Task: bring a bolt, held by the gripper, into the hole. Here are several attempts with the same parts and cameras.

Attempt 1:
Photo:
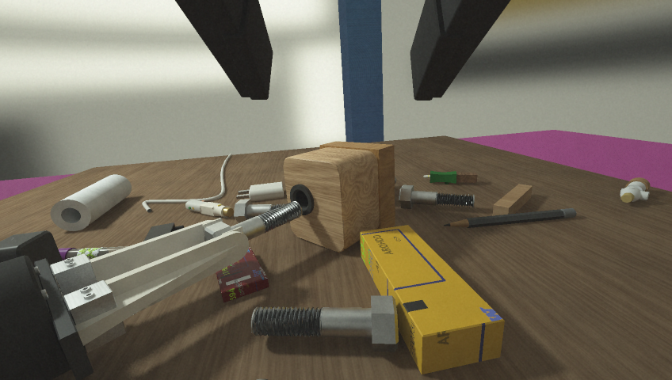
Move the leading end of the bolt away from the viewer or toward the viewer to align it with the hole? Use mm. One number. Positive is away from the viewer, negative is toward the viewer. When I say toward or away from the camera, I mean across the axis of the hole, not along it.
-3
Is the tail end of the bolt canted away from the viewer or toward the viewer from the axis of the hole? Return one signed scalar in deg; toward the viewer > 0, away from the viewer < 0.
-3
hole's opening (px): x=300, y=200

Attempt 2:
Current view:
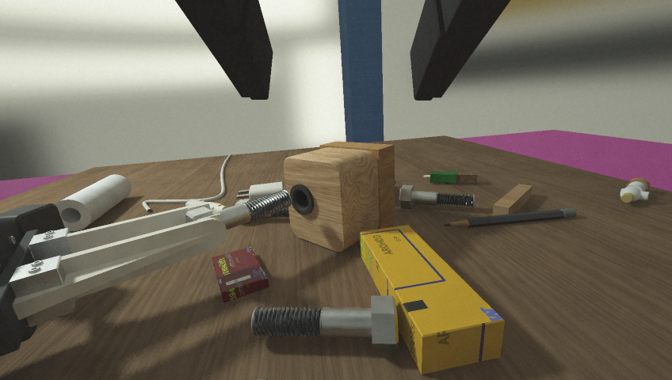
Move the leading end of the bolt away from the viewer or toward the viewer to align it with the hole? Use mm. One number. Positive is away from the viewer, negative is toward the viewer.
2
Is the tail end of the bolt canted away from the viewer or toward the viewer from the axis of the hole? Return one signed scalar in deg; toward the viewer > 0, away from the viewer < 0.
-4
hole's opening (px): x=300, y=200

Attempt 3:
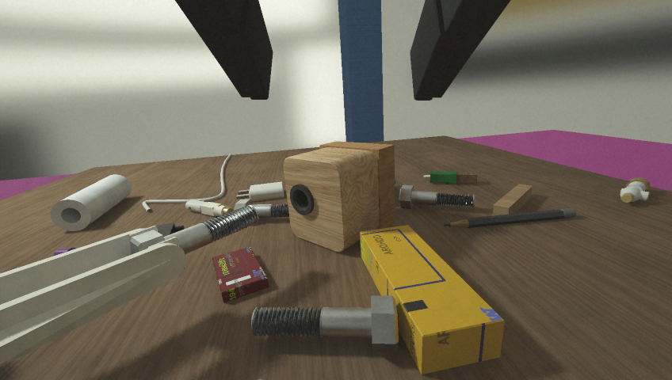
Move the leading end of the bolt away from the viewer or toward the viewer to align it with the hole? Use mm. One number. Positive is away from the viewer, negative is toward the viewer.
4
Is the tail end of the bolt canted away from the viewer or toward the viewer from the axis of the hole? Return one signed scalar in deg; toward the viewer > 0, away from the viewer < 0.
2
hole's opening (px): x=300, y=200

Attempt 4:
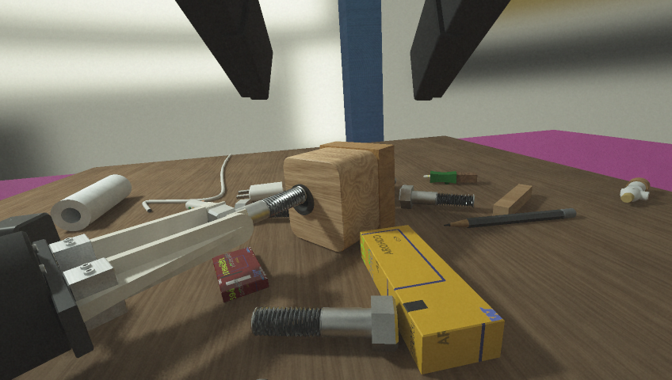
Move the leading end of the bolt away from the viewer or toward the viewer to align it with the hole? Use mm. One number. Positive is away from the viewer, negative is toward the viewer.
7
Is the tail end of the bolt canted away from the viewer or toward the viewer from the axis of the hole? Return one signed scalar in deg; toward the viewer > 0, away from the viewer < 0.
-2
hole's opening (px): x=300, y=200

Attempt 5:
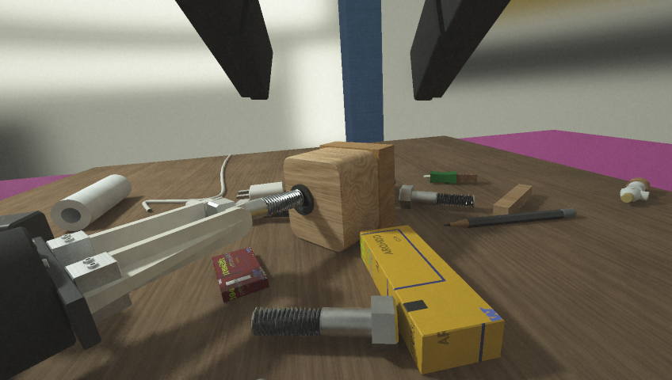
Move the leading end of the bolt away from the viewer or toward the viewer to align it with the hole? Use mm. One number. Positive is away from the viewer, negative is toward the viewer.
1
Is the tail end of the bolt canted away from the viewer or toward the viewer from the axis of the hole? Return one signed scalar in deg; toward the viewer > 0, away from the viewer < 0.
2
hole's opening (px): x=300, y=200

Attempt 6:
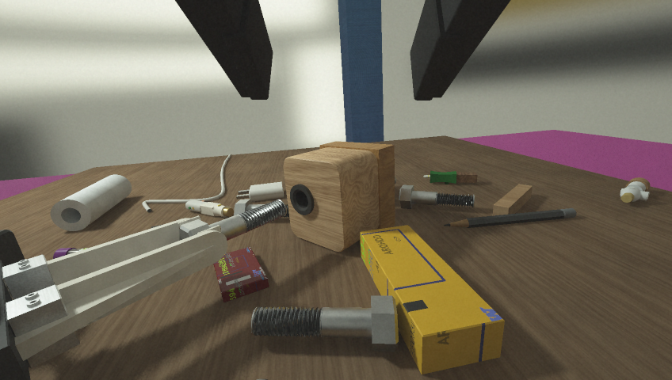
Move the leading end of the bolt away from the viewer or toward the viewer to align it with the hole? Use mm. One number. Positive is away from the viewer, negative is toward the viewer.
0
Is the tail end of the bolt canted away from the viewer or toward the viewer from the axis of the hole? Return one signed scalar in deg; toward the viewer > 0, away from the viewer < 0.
0
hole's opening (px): x=300, y=200

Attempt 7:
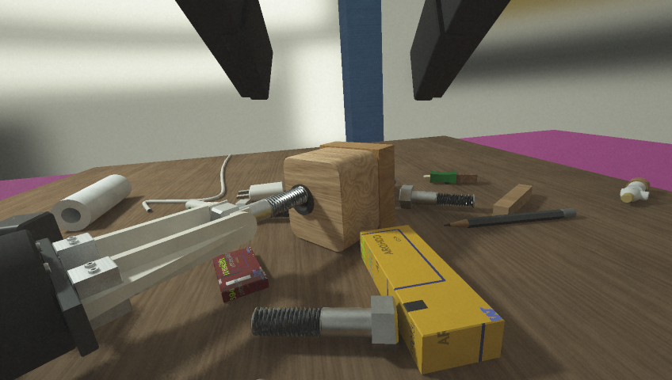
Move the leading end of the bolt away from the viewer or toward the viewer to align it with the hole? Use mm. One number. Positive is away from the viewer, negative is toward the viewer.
7
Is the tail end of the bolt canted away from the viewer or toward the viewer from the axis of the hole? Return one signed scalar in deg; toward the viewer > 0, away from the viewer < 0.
0
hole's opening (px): x=300, y=200

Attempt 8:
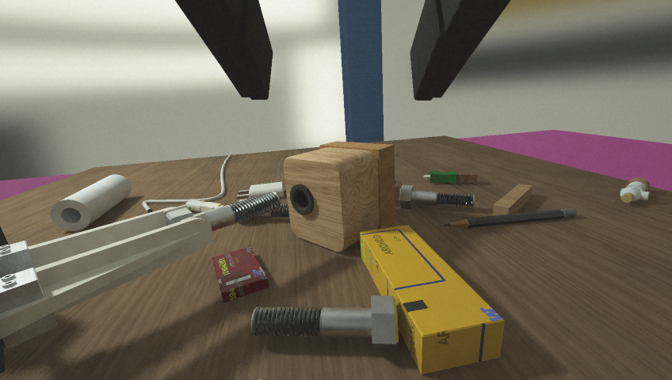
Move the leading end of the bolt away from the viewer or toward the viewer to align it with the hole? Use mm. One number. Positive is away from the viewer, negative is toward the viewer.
4
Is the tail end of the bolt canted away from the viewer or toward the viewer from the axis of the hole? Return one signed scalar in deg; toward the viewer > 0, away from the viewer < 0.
-7
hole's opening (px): x=300, y=200
